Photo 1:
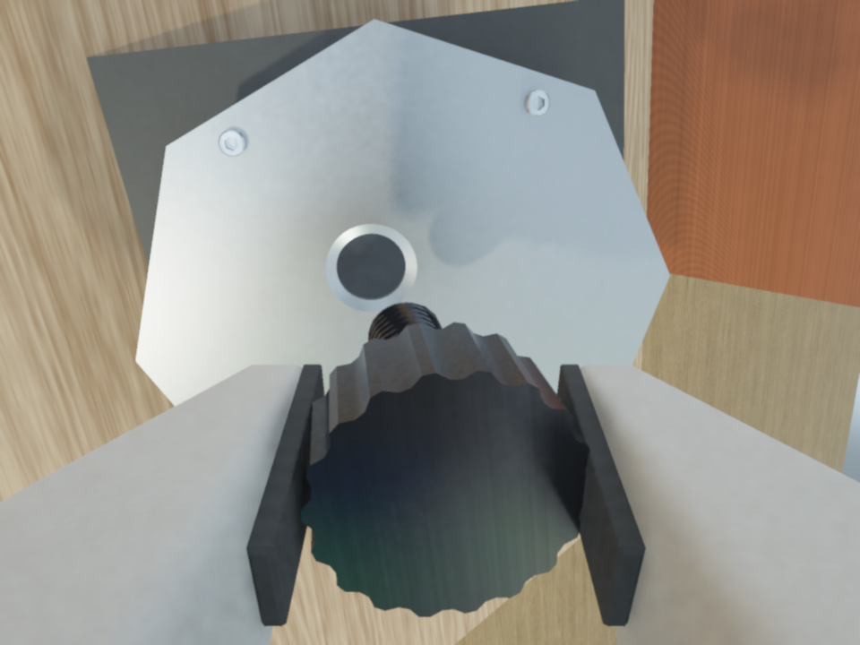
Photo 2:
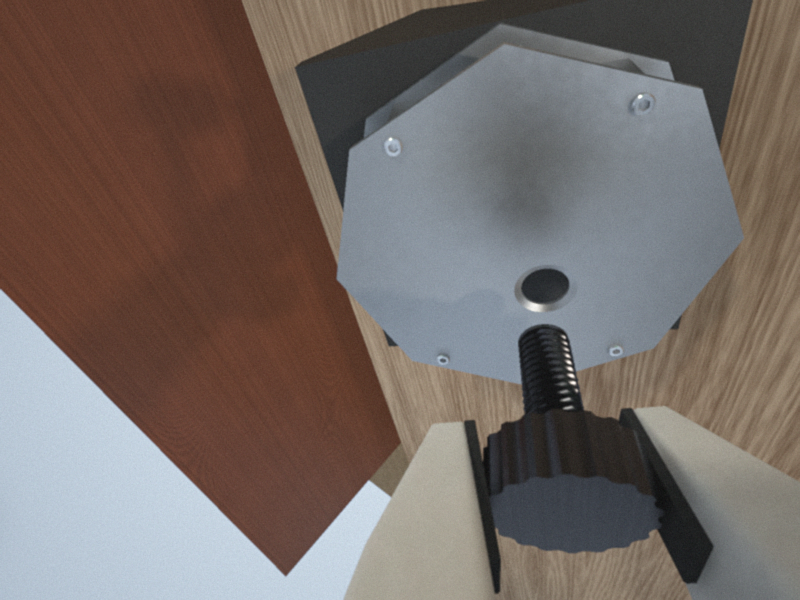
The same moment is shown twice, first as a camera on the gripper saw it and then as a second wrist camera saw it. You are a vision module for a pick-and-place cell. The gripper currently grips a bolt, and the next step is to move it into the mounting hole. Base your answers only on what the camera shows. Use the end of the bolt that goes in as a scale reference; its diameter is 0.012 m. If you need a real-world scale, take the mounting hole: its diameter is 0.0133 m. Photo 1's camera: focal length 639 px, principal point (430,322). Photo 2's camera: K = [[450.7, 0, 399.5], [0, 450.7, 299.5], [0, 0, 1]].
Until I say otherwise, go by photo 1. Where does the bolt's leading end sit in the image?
(404,335)
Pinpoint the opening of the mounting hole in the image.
(371,269)
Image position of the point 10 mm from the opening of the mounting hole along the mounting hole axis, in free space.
(375,285)
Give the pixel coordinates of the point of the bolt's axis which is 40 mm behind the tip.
(448,490)
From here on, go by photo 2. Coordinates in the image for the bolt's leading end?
(543,340)
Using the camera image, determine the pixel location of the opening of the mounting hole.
(545,289)
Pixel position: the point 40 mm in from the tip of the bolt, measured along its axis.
(567,506)
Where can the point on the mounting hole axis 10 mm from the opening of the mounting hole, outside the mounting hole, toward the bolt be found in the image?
(549,313)
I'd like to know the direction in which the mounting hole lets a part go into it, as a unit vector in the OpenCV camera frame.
[0.13, -0.65, 0.75]
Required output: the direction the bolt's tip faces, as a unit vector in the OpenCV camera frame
[0.13, -0.65, 0.75]
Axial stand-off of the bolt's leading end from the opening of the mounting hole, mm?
24.1 mm
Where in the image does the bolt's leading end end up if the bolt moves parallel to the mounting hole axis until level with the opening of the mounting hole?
(533,278)
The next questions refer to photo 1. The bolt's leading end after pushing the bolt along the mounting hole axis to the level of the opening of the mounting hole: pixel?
(390,287)
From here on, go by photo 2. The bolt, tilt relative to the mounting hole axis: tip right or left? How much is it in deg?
0.0 degrees
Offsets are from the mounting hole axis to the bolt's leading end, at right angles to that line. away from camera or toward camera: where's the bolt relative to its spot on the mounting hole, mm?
toward camera, 4.4 mm
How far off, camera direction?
4.4 mm too close to the camera.
